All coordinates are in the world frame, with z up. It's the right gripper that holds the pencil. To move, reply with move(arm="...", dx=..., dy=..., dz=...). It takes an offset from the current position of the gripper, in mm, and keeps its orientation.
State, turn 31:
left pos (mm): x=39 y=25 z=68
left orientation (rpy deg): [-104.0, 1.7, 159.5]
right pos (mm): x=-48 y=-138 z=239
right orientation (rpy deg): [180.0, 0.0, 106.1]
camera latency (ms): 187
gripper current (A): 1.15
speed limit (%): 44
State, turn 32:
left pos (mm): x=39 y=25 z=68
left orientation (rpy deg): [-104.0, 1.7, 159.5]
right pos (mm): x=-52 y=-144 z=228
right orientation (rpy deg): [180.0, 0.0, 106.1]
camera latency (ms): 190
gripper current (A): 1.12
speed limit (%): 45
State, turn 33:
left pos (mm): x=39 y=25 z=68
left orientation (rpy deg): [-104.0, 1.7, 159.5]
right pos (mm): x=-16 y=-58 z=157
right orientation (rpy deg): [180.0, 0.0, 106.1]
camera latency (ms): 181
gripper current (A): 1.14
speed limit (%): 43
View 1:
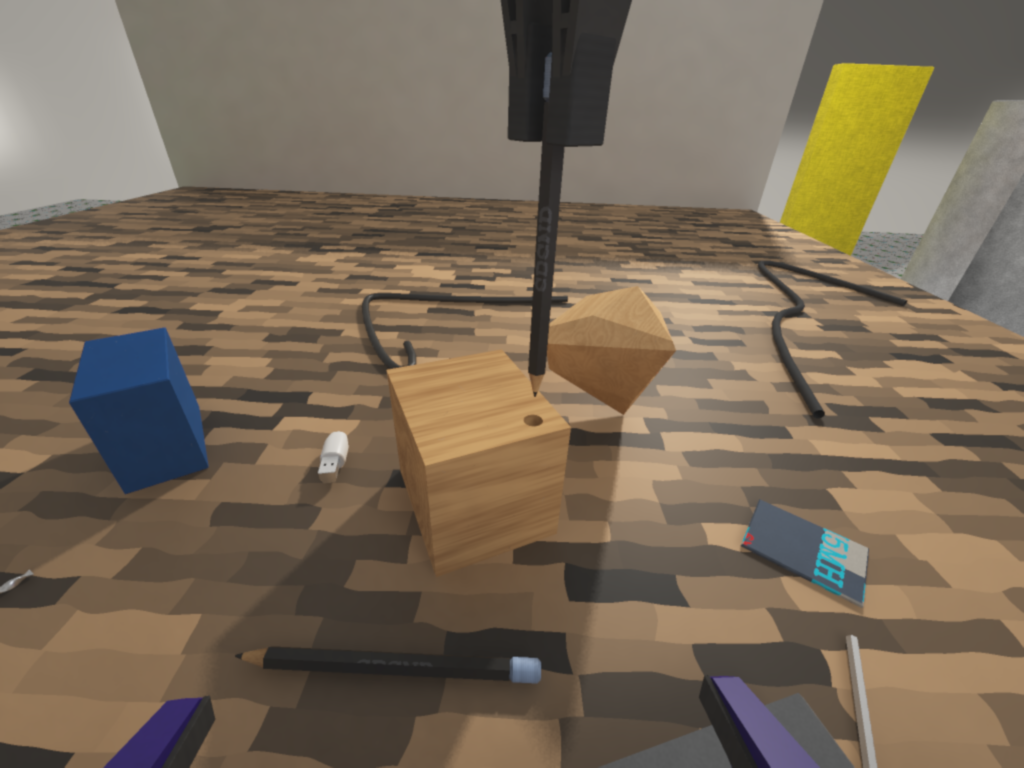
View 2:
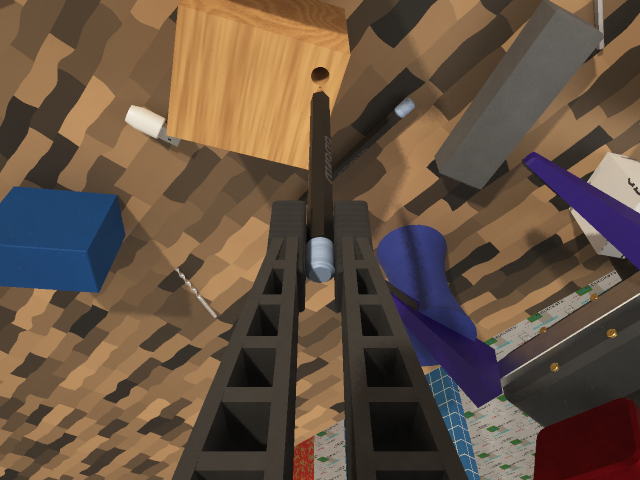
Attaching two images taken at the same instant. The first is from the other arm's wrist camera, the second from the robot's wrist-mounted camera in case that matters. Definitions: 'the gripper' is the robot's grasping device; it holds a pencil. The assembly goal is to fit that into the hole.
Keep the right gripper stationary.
move(arm="right", dx=0, dy=0, dz=0)
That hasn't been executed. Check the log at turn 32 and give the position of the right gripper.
x=-52 y=-144 z=228
